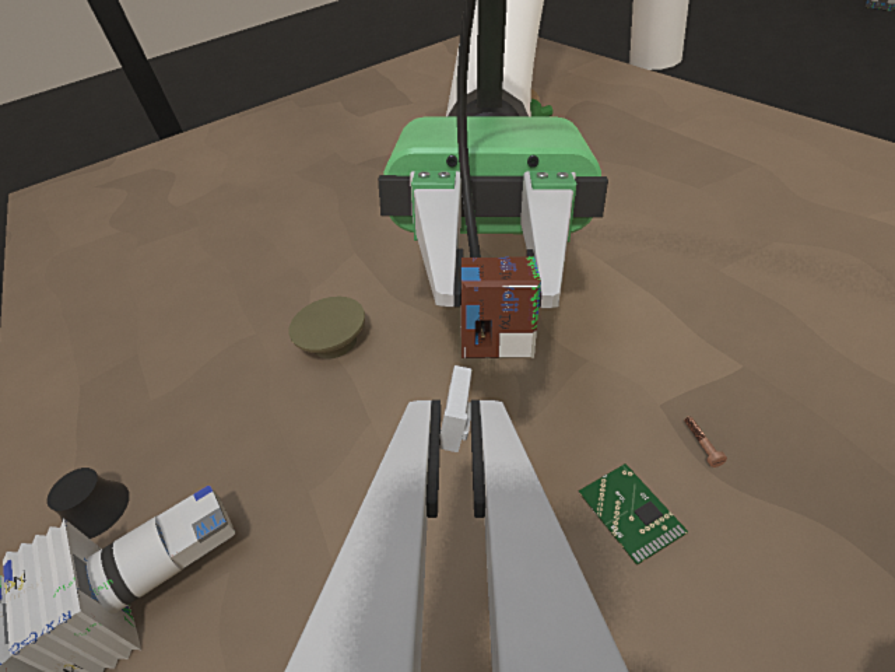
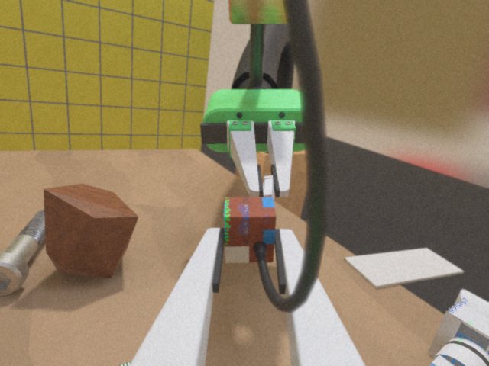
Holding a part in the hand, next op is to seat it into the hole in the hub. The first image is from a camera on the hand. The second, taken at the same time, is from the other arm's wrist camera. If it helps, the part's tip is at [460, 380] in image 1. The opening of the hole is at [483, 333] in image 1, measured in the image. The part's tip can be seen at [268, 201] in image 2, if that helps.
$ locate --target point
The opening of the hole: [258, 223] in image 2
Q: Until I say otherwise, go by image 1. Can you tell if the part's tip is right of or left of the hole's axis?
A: left
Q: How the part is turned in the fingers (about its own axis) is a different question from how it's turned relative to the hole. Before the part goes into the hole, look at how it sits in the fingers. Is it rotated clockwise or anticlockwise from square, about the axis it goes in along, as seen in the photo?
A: It's rotated clockwise from square.
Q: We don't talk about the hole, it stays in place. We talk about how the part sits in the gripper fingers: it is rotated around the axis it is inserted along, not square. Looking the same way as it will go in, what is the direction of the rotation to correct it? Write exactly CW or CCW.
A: CCW
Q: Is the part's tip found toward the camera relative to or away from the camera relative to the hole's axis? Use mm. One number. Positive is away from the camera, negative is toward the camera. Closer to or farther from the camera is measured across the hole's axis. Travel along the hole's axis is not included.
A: 0.5
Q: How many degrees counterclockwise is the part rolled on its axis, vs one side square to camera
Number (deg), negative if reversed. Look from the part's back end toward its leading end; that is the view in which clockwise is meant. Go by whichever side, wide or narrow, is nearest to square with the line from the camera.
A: -3.2
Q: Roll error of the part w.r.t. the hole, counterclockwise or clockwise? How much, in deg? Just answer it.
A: clockwise, 10.3°
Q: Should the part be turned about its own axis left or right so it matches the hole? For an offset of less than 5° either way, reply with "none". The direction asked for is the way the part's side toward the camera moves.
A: left
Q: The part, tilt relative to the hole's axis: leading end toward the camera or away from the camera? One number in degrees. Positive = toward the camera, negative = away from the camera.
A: 0.2
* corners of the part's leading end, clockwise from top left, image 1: [454, 364], [472, 368], [465, 395], [448, 391]
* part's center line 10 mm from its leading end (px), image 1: [456, 405]
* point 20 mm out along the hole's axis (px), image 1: [486, 376]
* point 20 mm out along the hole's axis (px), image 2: [256, 200]
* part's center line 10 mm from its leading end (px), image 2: [269, 192]
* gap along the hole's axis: 20.3 mm
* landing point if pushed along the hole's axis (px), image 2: [272, 225]
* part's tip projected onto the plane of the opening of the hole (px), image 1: [459, 336]
